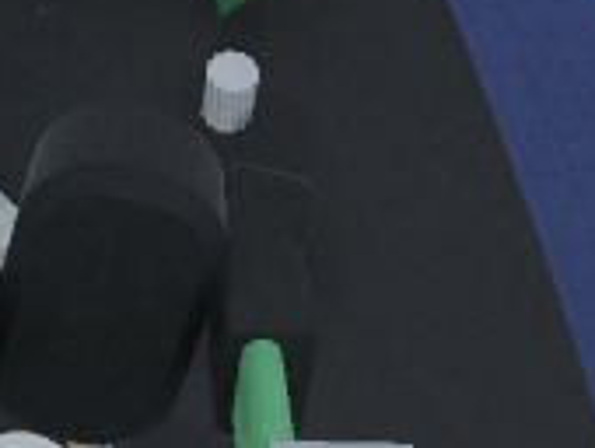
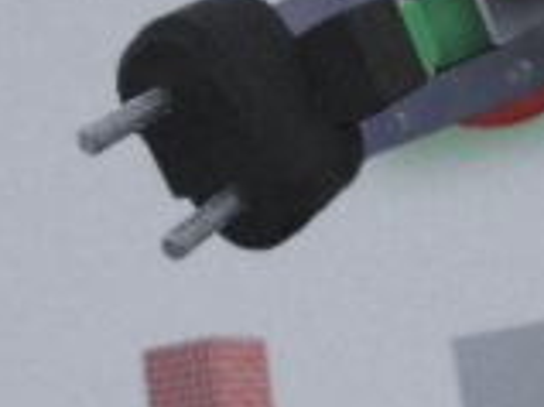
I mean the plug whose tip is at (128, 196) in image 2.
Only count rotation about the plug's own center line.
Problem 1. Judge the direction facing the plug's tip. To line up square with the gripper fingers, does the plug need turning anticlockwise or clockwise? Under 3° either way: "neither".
Clockwise
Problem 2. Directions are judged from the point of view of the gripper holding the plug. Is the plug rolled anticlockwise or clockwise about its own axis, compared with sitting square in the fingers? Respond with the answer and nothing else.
Clockwise
